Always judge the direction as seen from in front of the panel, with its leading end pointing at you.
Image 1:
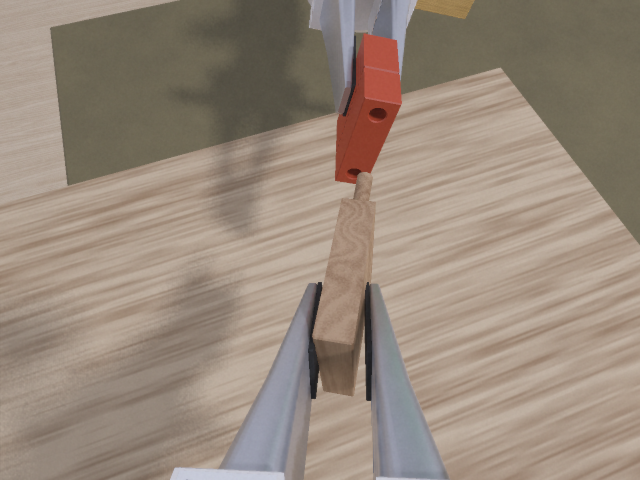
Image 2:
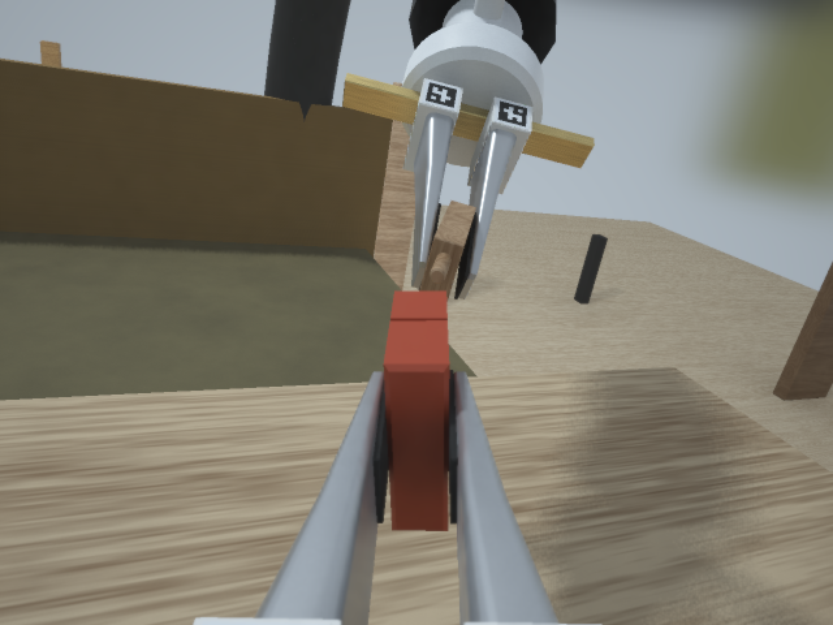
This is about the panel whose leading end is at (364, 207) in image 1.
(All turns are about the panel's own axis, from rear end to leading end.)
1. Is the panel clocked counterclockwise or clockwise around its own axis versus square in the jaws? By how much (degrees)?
0°
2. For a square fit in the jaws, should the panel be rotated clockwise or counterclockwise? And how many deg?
0°
